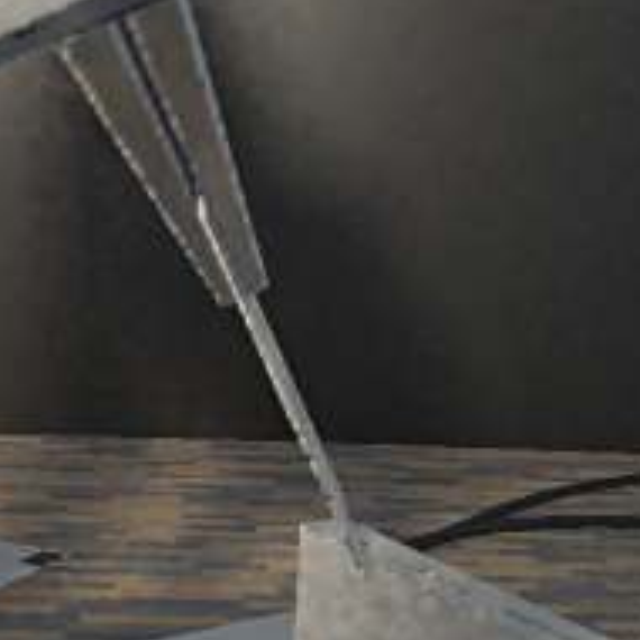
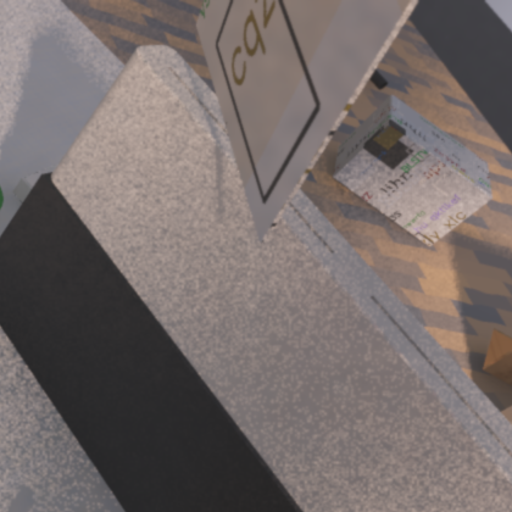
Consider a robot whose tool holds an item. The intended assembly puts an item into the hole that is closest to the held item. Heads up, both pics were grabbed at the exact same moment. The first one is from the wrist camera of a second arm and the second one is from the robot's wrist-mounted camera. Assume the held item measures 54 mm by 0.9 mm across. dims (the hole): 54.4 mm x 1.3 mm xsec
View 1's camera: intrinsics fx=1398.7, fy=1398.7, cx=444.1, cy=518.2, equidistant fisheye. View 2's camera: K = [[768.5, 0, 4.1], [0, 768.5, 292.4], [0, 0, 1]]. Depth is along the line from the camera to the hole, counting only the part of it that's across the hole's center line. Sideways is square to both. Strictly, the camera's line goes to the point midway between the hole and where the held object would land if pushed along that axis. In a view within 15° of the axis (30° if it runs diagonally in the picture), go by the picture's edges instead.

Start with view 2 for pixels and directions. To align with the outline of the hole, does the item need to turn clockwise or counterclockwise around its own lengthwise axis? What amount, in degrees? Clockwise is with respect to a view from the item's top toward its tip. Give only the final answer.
27° counterclockwise
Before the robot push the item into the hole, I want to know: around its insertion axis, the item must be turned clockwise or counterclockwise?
Counterclockwise
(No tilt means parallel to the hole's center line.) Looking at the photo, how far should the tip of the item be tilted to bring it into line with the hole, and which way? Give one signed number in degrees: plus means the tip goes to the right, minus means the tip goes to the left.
-11°
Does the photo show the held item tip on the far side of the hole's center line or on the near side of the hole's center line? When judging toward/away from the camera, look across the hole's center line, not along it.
near side
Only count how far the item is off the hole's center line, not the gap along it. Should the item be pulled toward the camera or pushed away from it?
pushed
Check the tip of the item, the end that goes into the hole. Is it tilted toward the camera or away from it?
Away from it
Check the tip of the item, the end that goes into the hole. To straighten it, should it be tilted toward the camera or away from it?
Toward the camera
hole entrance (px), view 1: [396, 558]
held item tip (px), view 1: [352, 533]
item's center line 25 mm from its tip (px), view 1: [309, 439]
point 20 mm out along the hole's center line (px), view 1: [402, 472]
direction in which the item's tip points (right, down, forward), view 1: [0.34, 0.82, 0.47]
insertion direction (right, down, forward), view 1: [-0.07, 0.96, 0.26]
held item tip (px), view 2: [227, 126]
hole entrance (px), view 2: [246, 154]
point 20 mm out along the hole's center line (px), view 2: [312, 82]
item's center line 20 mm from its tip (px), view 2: [258, 54]
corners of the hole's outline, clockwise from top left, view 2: [169, 70], [173, 69], [331, 248], [328, 249]
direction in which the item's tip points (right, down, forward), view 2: [-0.01, 0.44, 0.90]
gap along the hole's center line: 6.0 mm
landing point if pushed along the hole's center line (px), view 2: [209, 147]
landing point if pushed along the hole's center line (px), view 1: [350, 559]
